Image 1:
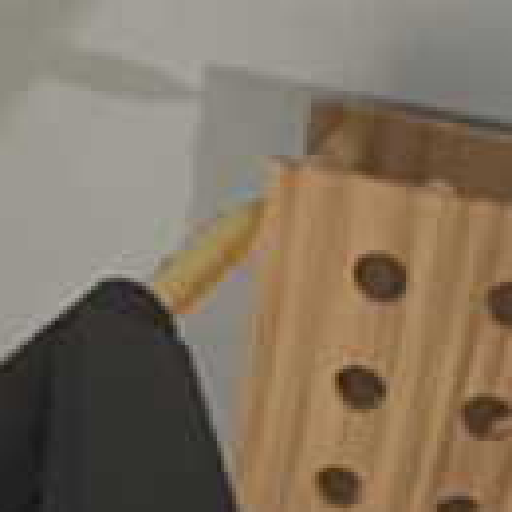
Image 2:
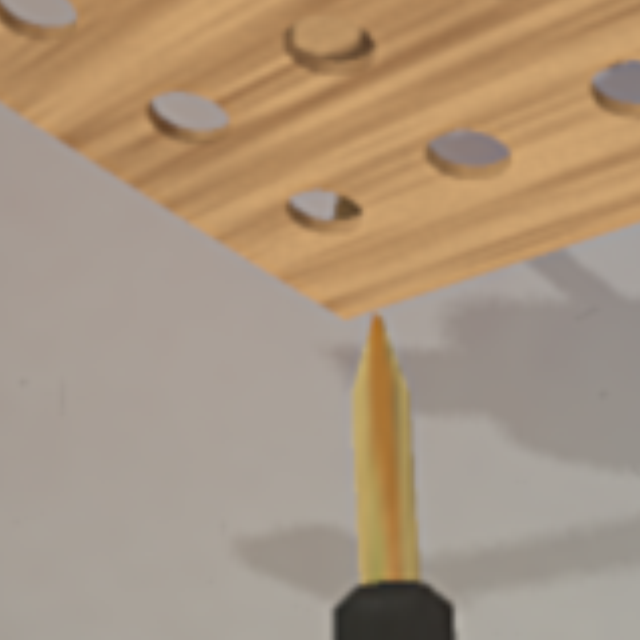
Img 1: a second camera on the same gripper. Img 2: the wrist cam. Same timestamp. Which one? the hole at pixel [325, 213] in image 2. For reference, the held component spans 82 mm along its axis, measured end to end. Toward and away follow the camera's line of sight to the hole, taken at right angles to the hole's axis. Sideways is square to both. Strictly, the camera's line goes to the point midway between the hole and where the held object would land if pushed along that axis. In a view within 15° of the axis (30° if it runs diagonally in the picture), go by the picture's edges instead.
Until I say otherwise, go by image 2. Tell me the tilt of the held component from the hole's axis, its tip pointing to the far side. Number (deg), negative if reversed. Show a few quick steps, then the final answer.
If it were straight, the held component would be seen about 62° from end-on
It's seen about 66° from end-on
Its tail end leans 66 - 62 = 4° to the far side, so its tip points to the near side
Answer: -4
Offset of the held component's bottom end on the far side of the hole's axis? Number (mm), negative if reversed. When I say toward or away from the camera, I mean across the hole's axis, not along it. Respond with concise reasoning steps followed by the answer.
Image 2: tip at (377, 315), hole at (325, 213)
Image 1: tip at (265, 201), hole at (379, 278)
Let g be the gap along the axis, d the offset away from image 2's camera, and s the offset to the right in image 2
s ≈ 6.5 mm
In image 2 it looks 9.2 mm out along the axis: 0.85 g + 0.53 d - 0.02 s = 9.2
In image 1 it looks -16.7 mm across the axis (right is positive): -0.82 d - 0.57 s = -16.7
Solving: g = 1.1 mm, d = 15.8 mm
Answer: 15.8
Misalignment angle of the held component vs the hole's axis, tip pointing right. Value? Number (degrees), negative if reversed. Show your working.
Tip at (377, 315)
30 mm back along its center line: (392, 606)
If it were straight, that would be at (339, 598)
The difference has a component of 54.5 px right
At about 10.76 px/mm, that's 54.5 / 10.76 = 5.1 mm
Its tail end leans asin(5.1 / 30) = 10° that way, so its tip points left
Answer: -10
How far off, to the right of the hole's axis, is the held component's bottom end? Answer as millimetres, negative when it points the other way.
6.5
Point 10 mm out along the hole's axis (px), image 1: (359, 318)
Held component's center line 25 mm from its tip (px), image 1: (158, 300)
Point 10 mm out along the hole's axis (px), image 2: (308, 308)
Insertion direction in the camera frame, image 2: [0.04, -0.86, 0.51]
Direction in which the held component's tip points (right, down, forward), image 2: [-0.11, -0.90, 0.41]
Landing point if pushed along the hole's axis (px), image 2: (378, 305)
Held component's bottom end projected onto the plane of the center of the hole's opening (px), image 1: (267, 198)
